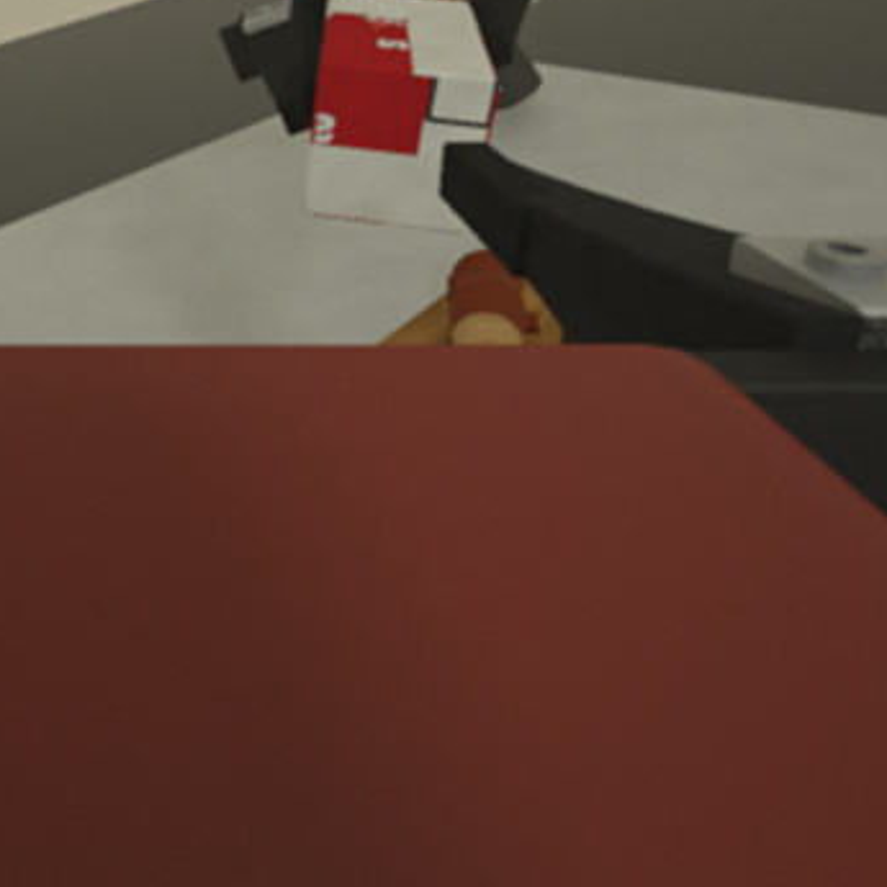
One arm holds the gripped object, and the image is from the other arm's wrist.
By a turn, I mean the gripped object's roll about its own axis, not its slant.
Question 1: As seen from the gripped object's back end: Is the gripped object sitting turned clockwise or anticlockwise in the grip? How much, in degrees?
anticlockwise, 27.0°
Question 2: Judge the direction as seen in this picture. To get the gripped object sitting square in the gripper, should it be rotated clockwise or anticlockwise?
anticlockwise
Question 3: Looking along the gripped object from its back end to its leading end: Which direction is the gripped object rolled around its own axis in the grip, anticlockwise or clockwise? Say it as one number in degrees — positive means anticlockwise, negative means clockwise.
27.0
